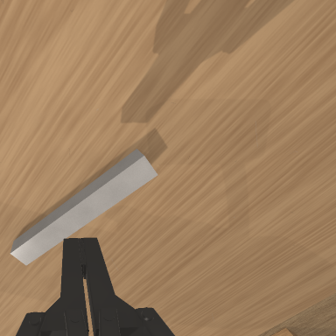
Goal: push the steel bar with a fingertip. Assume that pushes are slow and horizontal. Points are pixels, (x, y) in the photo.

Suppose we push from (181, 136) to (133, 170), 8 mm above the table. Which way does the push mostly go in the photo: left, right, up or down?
left

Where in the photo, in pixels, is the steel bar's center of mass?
(77, 211)

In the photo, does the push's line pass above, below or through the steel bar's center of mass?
Through it

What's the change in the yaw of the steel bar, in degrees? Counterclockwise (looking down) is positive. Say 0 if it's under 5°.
0
